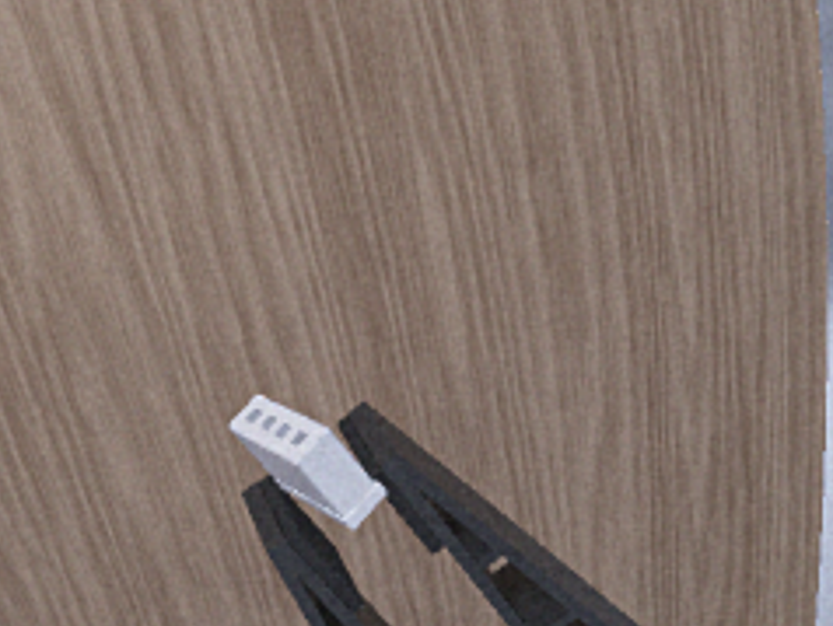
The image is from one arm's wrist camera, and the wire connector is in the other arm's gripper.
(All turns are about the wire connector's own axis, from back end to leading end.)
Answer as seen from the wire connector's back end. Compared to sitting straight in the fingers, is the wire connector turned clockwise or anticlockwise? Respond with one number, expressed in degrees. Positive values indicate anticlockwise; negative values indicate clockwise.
-19.3

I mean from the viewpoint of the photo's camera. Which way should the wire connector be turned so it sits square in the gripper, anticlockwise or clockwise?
Clockwise

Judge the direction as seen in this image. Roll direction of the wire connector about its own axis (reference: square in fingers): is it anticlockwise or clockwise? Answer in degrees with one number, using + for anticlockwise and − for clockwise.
+19.3
